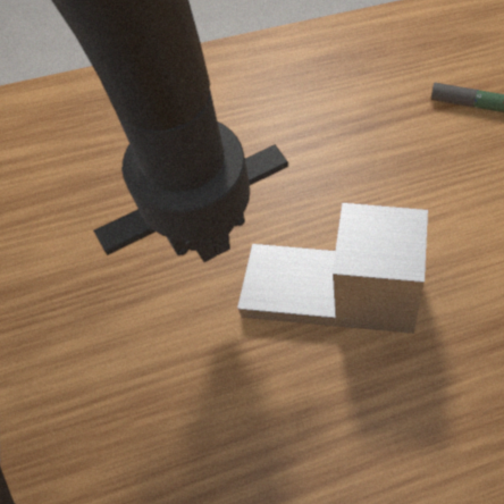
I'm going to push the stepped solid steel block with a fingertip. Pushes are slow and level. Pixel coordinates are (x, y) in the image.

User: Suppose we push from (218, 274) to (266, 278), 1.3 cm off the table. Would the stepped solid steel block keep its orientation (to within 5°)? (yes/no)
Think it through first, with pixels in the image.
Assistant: In the image, it goes mostly right.
The center of mass is at (361, 273). Projected to the push's height, it's at (361, 286).
The push's line passes through the center of mass.
Pushing right, through the center of mass, slides it with almost no turn.
Answer: yes
